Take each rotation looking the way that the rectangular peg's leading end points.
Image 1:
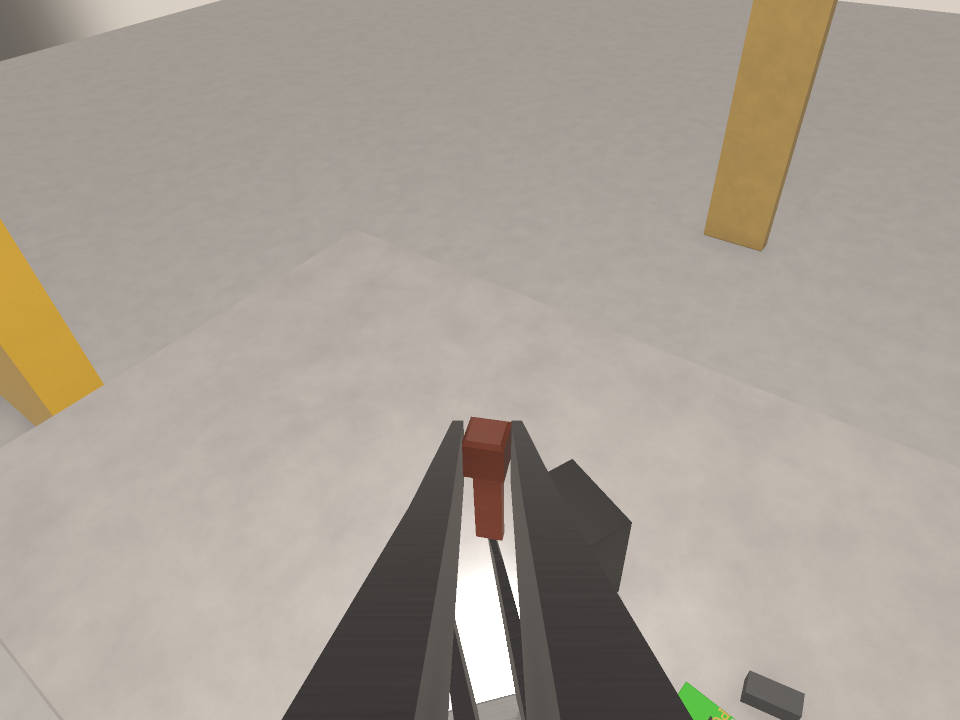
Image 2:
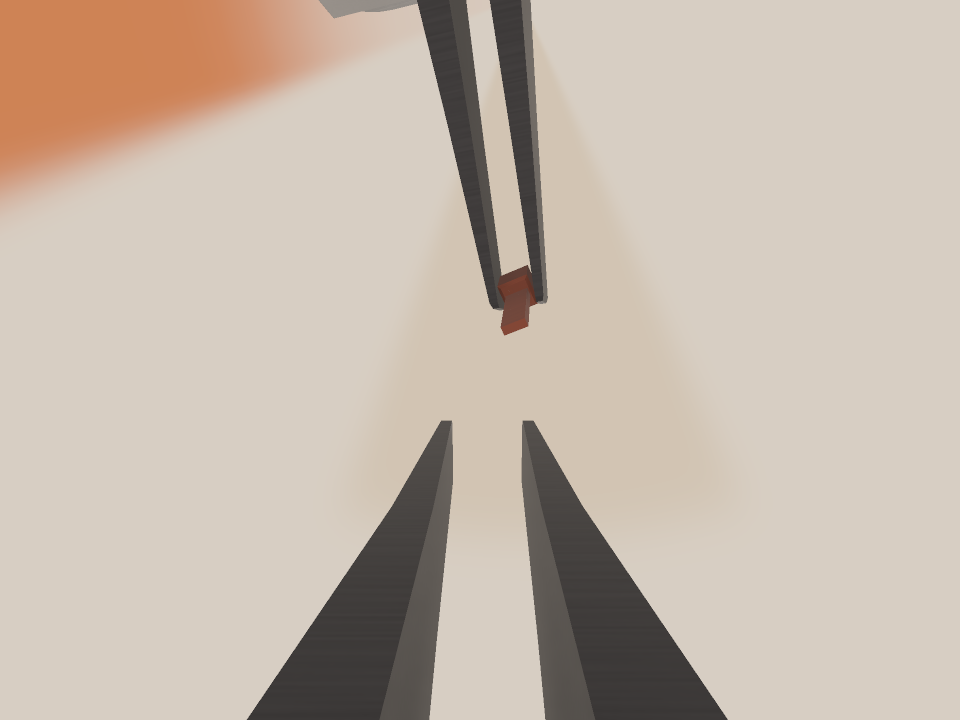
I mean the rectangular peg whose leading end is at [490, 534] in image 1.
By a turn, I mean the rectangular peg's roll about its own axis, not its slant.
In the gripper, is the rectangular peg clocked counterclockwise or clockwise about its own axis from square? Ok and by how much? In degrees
clockwise, 13°
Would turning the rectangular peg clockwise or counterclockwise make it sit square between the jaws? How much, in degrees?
counterclockwise, 13°
